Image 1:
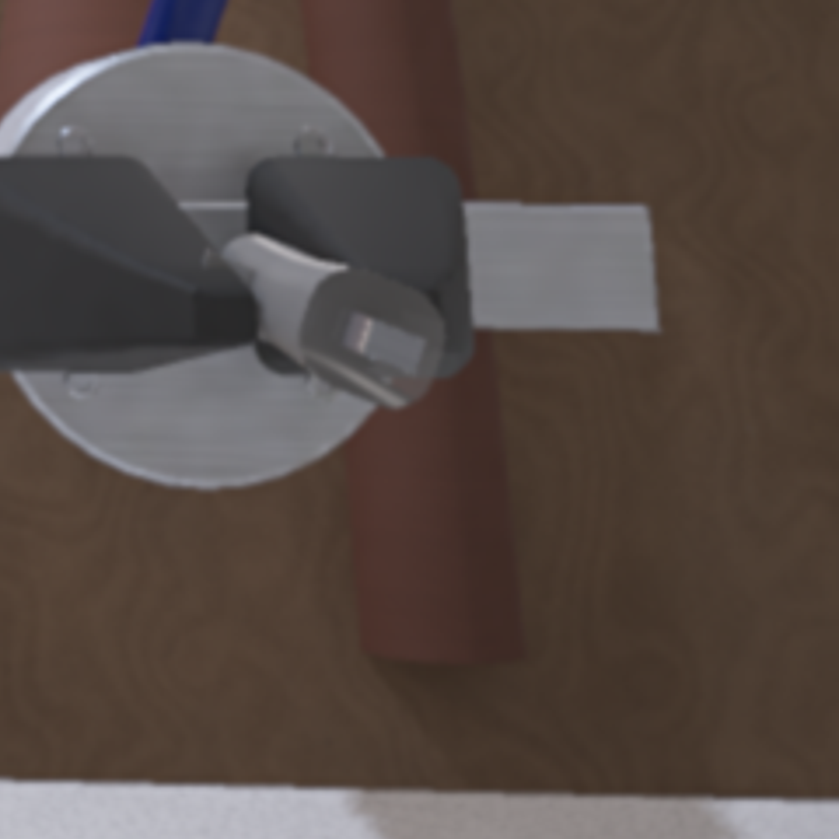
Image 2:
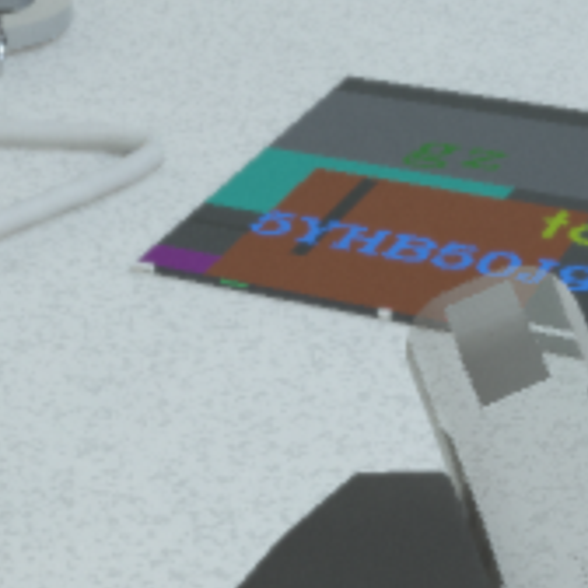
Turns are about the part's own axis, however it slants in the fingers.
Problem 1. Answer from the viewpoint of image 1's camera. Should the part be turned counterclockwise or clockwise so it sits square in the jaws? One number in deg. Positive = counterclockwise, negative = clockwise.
21.7
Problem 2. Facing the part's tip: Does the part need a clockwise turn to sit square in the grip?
No
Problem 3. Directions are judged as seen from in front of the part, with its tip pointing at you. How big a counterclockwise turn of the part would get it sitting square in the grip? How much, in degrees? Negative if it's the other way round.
21.7
